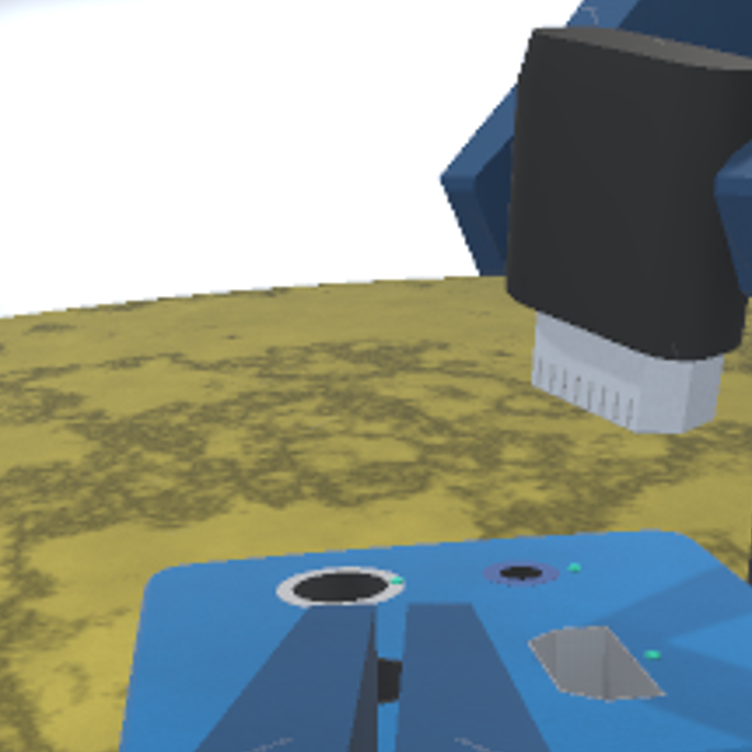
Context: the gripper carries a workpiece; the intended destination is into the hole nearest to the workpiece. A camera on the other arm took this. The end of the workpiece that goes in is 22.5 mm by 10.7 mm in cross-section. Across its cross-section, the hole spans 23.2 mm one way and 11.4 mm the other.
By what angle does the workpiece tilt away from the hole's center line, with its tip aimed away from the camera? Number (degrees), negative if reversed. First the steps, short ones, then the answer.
If it were straight, the workpiece would be seen about 80° from end-on
It's seen about 66° from end-on
Its rear end leans 80 - 66 = 14° nearer to the camera, so its tip points further from the camera
Final answer: 14
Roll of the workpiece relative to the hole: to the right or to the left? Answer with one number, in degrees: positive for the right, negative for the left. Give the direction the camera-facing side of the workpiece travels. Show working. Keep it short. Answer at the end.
Across its tip, its midline runs from (540, 366) to (687, 432)
Matched to the hole, that would run from (584, 359) to (639, 441)
So it's rolled about 34° to the right
Final answer: 34
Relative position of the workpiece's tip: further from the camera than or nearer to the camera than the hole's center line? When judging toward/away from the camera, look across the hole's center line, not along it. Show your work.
Tip at (610, 397), hole at (589, 662)
Gap along the axis ≈ 33.0 mm
Pushed straight in, it lands at (604, 656)
Its miss has a component of 6.4 px further from the camera
Scale that way ≈ 2.98 px/mm
Offset = 6.4 / 2.98 = 2.1 mm
Final answer: Further
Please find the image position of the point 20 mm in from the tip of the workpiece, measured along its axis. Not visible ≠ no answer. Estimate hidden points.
(628, 238)
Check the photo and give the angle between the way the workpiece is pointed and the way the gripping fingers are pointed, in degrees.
72°
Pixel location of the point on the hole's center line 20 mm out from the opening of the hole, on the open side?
(592, 507)
